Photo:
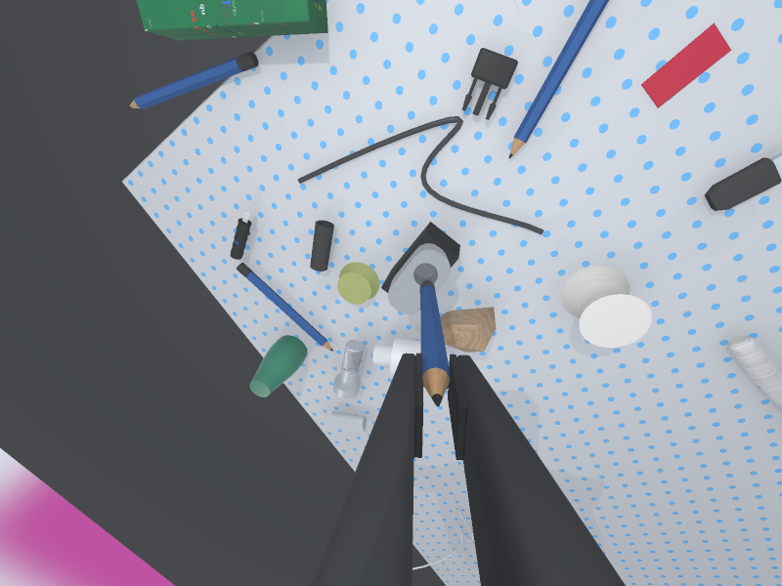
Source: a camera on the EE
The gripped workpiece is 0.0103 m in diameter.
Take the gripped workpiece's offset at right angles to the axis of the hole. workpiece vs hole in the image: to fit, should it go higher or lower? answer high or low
high
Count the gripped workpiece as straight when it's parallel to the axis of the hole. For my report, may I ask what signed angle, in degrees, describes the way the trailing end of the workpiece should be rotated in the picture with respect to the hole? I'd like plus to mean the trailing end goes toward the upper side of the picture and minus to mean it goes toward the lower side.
-2°
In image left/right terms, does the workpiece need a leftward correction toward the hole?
Yes
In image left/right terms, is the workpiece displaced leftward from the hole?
No
